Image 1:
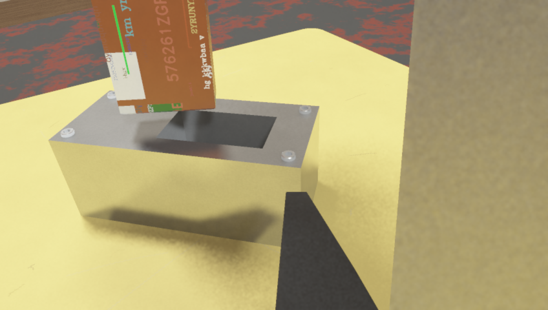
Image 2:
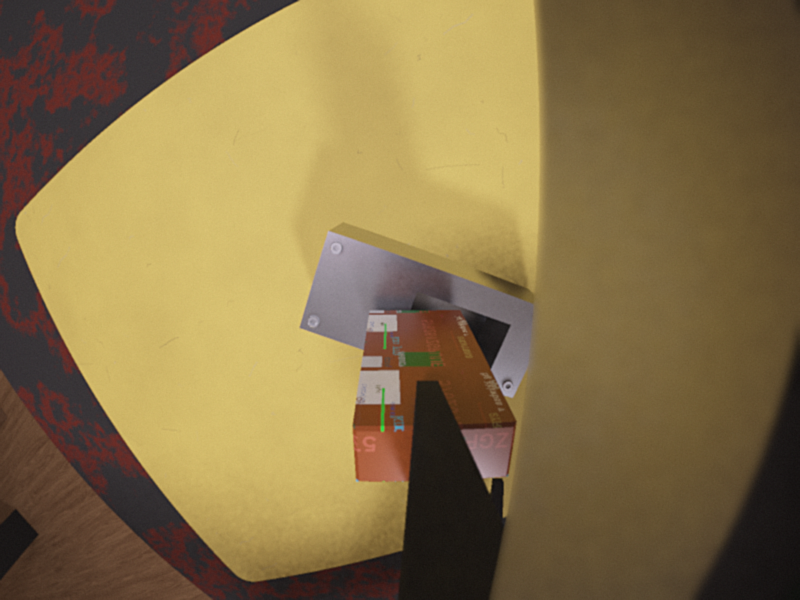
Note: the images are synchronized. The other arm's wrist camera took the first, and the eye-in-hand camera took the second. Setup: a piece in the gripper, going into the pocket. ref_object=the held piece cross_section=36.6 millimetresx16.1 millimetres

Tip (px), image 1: (170, 103)
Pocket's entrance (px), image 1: (217, 127)
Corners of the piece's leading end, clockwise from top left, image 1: (130, 97), (214, 92), (213, 109), (123, 114)
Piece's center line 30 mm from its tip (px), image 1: (158, 29)
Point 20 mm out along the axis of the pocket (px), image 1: (211, 82)
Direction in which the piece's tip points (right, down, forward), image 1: [0.01, 0.81, 0.58]
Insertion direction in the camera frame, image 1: [0.05, 0.82, 0.58]
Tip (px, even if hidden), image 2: (414, 328)
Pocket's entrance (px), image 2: (455, 333)
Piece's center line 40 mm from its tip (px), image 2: (421, 370)
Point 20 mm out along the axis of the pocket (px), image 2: (460, 350)
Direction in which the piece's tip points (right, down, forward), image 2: [-0.02, -0.29, 0.96]
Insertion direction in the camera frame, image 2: [0.02, -0.28, 0.96]
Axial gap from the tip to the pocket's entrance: 10.0 mm
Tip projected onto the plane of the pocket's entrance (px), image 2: (414, 320)
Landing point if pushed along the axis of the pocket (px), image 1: (175, 124)
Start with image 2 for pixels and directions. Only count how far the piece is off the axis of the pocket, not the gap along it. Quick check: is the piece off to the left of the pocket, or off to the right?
It's off to the left.
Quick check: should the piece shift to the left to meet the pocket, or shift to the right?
It should shift to the right.
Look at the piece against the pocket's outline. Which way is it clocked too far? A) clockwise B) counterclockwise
B
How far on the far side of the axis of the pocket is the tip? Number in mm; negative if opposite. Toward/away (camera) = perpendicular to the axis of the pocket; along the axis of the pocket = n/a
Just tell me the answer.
-9.2
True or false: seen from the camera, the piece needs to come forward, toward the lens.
False
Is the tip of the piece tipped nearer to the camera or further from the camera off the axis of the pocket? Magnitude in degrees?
Nearer, 1 degree
